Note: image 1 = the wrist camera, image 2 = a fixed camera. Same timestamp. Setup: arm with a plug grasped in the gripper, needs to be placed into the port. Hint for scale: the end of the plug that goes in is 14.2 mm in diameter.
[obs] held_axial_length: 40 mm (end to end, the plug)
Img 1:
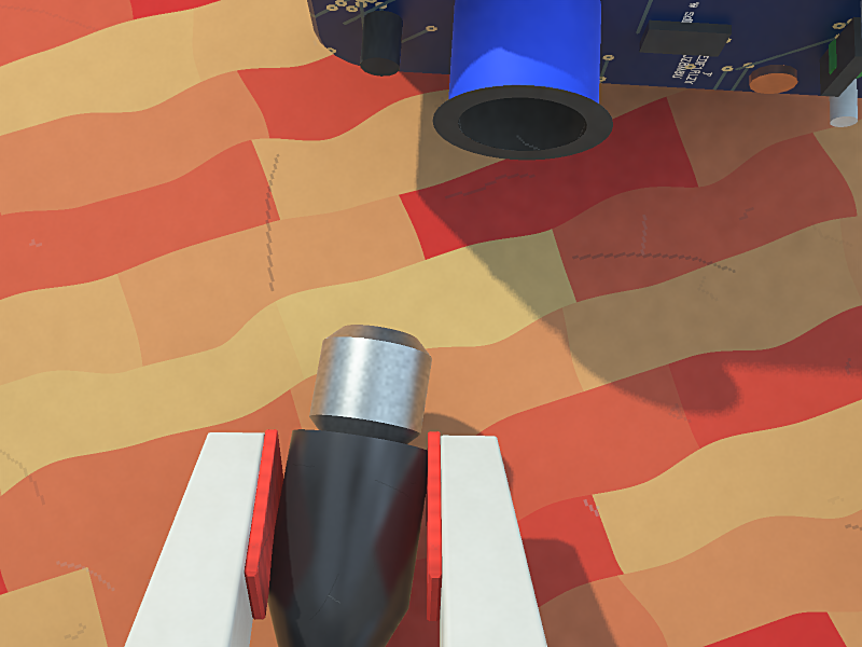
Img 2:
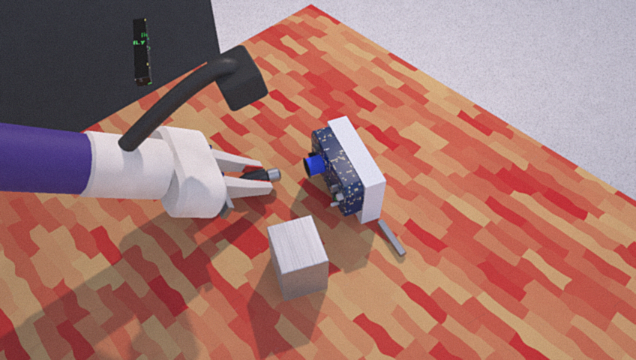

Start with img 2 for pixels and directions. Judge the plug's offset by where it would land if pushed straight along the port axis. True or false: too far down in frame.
False
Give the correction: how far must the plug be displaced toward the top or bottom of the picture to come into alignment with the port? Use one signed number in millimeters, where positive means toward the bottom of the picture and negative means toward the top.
+2 mm
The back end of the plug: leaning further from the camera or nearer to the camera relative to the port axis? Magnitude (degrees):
Further, 3°
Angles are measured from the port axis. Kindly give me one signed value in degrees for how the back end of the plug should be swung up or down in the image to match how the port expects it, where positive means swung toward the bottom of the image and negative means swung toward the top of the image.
+4°
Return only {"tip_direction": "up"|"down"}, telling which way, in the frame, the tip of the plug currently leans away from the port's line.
{"tip_direction": "down"}
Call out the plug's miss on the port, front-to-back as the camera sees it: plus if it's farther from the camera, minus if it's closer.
+23 mm
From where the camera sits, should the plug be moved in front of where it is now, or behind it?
in front
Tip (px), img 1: (380, 334)
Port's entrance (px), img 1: (522, 125)
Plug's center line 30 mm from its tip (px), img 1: (340, 572)
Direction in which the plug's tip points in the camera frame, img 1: [0.15, -0.97, 0.21]
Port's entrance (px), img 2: (306, 167)
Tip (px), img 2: (280, 173)
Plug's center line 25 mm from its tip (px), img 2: (255, 179)
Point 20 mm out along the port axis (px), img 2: (287, 174)
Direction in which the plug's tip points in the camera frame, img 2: [0.96, -0.23, 0.18]
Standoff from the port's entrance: 22 mm
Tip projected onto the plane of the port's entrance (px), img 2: (301, 167)
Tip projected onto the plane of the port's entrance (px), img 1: (392, 170)
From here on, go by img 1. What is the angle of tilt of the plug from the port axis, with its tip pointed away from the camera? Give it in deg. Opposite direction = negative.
0
